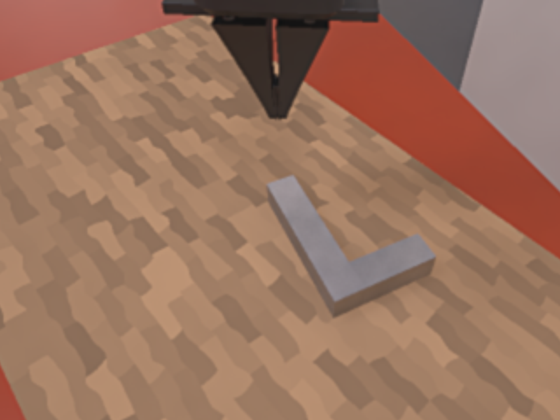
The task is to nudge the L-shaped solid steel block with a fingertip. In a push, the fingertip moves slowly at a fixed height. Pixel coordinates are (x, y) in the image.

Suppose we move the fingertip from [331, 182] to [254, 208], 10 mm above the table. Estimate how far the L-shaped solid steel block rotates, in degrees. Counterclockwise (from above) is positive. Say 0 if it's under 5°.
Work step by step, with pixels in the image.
In the image, it goes mostly left.
The center of mass is at [337, 249].
The push's line passes above the center of mass.
Pushing left, above the center of mass, turns it counterclockwise.
Answer: 31
